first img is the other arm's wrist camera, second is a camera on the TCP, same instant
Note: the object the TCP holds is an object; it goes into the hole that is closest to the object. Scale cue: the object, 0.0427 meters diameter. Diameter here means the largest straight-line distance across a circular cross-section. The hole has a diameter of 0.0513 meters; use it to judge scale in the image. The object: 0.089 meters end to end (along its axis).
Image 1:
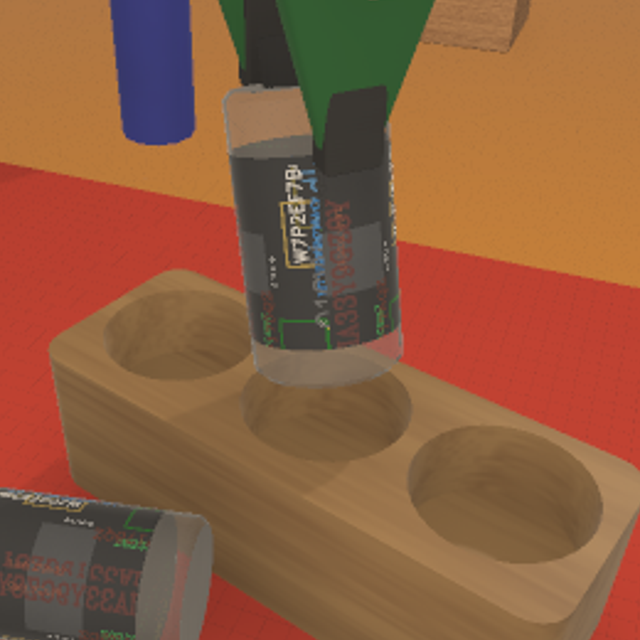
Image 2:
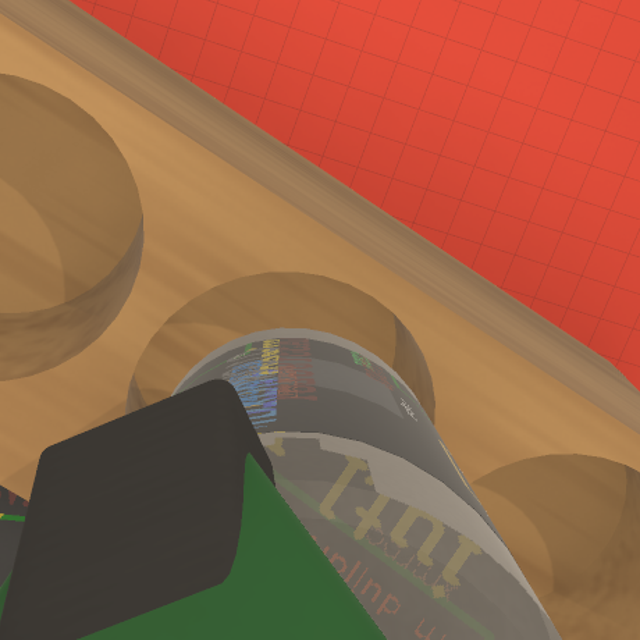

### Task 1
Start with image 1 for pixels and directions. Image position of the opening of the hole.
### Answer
(325, 402)
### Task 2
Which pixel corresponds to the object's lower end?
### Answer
(328, 362)
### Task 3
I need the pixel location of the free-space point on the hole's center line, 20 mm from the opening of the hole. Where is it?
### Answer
(328, 348)
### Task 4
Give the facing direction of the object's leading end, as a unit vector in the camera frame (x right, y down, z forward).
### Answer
[0.11, 0.93, 0.36]
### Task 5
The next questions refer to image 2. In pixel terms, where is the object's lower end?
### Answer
(293, 471)
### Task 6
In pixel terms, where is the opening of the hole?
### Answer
(280, 418)
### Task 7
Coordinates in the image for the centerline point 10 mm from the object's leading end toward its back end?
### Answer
(294, 492)
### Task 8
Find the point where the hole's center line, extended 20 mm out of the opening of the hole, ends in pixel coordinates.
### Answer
(297, 491)
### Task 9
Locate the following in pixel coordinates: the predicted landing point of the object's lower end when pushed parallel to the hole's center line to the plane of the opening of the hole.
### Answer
(281, 418)
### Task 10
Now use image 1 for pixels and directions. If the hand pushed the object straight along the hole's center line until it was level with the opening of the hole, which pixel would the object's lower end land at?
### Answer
(326, 402)
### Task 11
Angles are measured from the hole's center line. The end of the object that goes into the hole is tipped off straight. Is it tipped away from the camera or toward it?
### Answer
toward
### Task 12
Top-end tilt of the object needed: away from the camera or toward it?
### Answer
The top end needs tilting 16° toward the camera.
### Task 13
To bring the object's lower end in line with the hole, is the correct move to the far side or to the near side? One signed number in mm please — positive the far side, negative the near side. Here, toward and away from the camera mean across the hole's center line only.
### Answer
-0.1
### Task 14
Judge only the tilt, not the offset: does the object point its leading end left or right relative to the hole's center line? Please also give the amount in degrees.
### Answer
right, 8°
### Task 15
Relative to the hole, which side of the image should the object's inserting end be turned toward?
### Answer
Left
